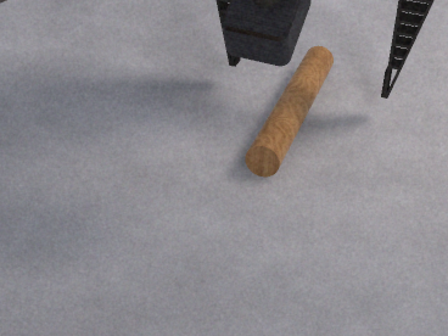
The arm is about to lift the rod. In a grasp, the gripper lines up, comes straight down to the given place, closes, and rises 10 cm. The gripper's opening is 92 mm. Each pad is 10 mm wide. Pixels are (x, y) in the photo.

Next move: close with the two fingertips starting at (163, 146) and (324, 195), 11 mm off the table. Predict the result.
The fingers miss it, and close on air.
